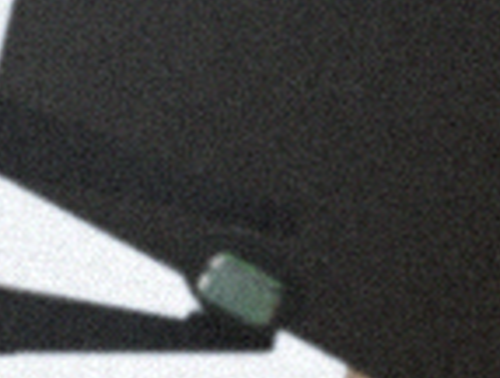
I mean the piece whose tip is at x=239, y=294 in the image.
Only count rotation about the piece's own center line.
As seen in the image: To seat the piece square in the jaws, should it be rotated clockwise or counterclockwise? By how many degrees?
18.6° counterclockwise

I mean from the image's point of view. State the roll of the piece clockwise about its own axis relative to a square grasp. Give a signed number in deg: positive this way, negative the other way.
18.6

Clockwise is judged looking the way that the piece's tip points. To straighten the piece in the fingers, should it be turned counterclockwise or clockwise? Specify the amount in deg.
18.6° clockwise

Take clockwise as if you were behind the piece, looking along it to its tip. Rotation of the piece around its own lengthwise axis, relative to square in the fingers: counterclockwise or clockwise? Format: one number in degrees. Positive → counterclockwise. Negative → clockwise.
18.6
